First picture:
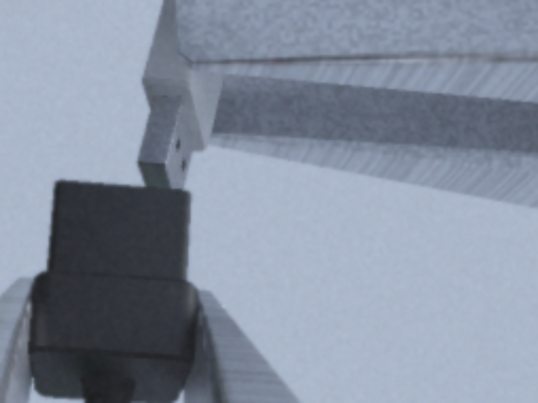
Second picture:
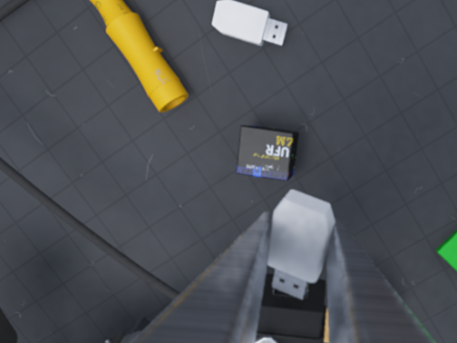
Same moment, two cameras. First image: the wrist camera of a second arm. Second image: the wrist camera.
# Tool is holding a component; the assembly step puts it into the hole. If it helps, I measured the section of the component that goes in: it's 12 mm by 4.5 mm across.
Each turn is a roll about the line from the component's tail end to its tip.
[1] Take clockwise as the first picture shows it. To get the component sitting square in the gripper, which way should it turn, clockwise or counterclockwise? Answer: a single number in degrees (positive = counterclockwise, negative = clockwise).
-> -19
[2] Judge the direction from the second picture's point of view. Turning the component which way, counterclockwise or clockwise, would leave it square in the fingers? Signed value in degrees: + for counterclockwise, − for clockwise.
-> 19
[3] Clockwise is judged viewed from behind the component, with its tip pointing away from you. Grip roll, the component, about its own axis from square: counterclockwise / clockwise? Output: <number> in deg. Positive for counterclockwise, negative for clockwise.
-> -19
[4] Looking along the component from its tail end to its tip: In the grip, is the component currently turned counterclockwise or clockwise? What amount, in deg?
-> 19 degrees clockwise
